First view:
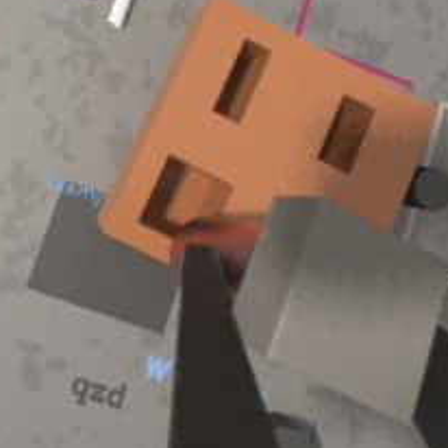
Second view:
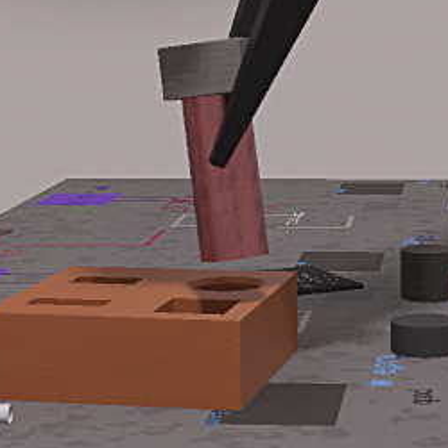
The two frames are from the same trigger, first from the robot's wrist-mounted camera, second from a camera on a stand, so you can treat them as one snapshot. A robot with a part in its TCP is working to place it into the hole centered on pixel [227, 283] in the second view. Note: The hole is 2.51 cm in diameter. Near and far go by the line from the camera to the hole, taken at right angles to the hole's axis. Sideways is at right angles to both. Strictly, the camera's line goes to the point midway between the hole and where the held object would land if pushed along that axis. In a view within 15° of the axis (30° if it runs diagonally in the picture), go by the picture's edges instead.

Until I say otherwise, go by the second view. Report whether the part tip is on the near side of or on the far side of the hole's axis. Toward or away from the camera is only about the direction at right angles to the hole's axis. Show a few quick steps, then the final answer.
The second view: leading end at (234, 257), hole at (227, 283)
The first view: leading end at (206, 256), hole at (294, 257)
Let g be the gap along the axis, d the offset away from the second view's camera, and s the offset to the right in the second view
s ≈ 2.7 mm
In the second view it looks 9.0 mm out along the axis: 0.98 g + 0.18 d = 9.0
In the first view it looks -22.7 mm out along the axis: 0.44 g + 0.87 d + 0.23 s = -22.7
Solving: g = 15.6 mm, d = -34.7 mm
Answer: Near side

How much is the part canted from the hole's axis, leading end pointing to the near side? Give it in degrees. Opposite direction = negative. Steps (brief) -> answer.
If it were straight, the part would be seen about 80° from end-on
It's seen about 85° from end-on
Its rear end leans 85 - 80 = 5° to the far side, so its leading end points to the near side
Answer: 5

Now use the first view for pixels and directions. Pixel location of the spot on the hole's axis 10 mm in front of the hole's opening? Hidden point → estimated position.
(308, 264)

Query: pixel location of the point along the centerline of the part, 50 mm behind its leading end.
(293, 285)

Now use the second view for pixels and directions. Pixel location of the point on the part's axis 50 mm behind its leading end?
(217, 112)

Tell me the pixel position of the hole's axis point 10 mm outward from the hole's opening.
(227, 256)

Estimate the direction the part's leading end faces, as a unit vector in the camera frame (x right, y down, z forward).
[0.12, 0.99, -0.06]

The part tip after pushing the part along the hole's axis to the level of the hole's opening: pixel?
(235, 302)

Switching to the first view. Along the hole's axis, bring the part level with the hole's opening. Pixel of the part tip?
(193, 246)
